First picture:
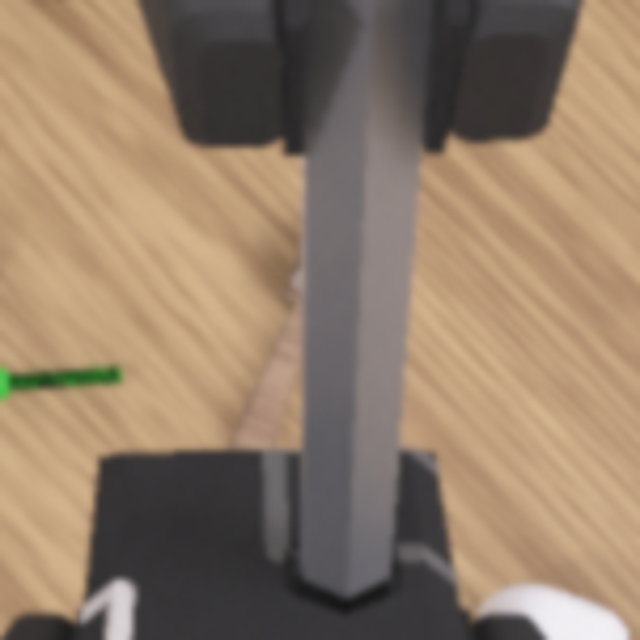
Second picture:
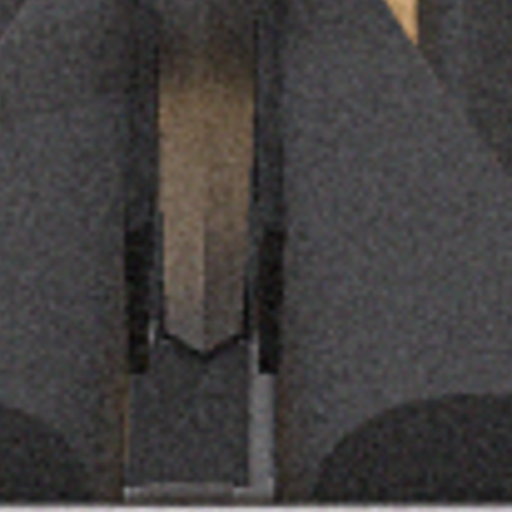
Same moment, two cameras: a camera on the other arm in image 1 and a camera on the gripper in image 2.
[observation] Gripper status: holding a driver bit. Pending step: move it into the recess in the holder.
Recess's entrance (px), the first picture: (342, 568)
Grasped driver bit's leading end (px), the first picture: (344, 560)
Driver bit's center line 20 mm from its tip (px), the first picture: (352, 351)
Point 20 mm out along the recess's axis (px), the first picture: (351, 316)
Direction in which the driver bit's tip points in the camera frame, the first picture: [0.01, 0.66, 0.75]
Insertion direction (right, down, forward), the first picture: [0.00, 0.80, 0.60]
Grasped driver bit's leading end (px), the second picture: (203, 311)
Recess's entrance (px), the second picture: (205, 311)
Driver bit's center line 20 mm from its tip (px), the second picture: (205, 201)
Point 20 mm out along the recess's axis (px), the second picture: (201, 261)
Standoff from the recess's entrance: 0.7 mm
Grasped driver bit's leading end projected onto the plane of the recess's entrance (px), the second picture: (204, 313)
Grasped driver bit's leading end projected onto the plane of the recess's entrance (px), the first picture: (344, 567)

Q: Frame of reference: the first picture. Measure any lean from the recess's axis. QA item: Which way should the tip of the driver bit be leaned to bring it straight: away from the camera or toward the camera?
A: The tip should be leaned 12° toward the camera.

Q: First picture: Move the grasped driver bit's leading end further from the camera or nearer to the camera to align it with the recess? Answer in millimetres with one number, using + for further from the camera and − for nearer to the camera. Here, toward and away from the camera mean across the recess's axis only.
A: -0.1

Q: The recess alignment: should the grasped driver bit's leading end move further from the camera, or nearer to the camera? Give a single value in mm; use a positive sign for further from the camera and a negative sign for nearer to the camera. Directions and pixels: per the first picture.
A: -0.1
